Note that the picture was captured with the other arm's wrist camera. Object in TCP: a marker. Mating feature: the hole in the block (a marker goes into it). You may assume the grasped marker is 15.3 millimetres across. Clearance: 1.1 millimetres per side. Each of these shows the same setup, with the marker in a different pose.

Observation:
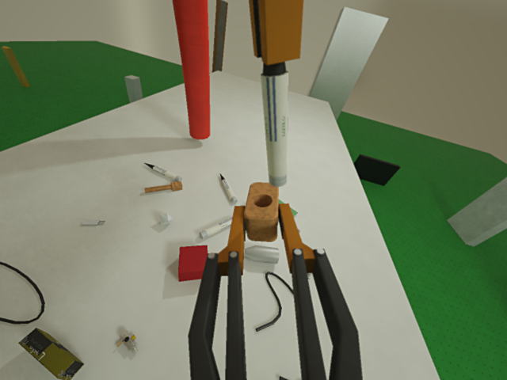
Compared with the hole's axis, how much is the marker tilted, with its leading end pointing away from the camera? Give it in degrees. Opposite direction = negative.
5

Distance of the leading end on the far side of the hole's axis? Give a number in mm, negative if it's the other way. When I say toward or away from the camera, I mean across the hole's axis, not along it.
3.8
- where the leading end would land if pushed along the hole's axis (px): [277, 197]

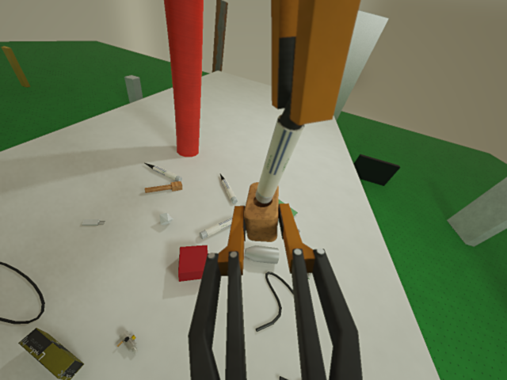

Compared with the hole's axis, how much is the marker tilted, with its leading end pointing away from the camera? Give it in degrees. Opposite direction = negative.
18

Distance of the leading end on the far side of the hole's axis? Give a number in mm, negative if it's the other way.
2.7
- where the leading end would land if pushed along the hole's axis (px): [263, 198]

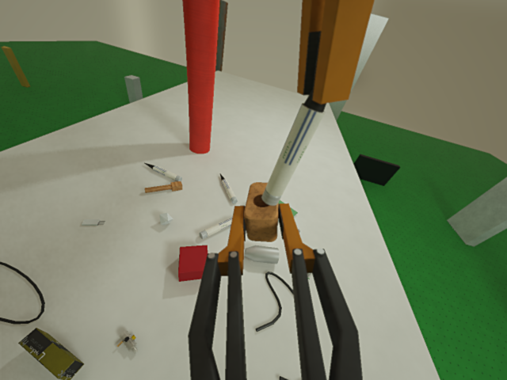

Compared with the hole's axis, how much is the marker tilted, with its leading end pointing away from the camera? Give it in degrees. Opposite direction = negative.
0

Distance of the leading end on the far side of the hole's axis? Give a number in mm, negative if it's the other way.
-2.2
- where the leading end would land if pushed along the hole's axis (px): [269, 201]

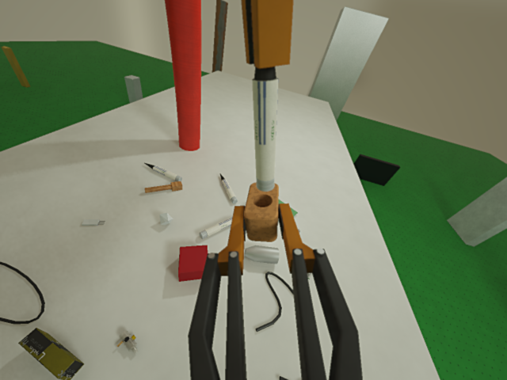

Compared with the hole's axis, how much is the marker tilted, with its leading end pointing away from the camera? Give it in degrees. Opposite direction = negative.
0

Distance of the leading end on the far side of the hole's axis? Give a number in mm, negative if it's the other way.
1.6
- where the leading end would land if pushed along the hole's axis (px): [265, 199]

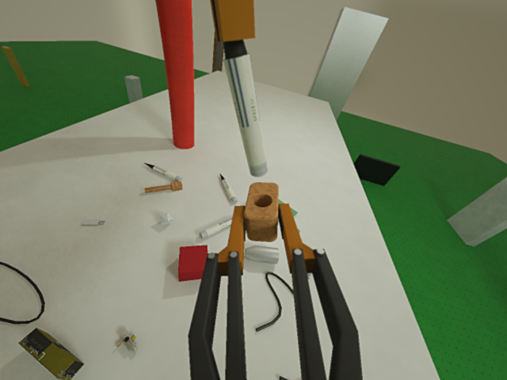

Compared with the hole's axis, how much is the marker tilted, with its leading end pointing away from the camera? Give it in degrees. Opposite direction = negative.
1

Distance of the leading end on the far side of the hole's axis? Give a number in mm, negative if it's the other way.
6.2
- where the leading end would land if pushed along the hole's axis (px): [260, 196]

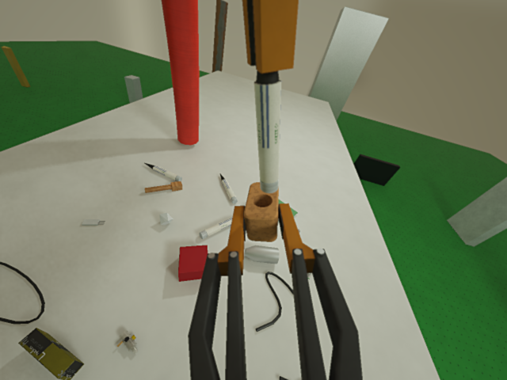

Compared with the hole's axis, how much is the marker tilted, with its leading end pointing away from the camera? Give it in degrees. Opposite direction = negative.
3

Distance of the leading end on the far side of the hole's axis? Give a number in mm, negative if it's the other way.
0.0
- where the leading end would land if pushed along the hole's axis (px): [269, 200]
